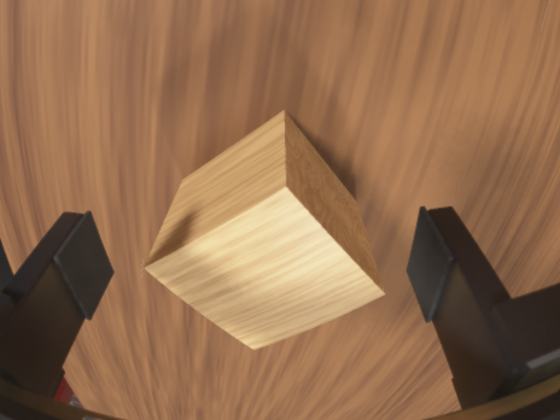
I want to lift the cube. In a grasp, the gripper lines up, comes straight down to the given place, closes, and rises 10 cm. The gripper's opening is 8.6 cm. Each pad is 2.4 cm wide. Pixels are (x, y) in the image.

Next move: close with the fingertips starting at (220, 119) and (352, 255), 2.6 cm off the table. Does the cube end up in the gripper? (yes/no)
yes
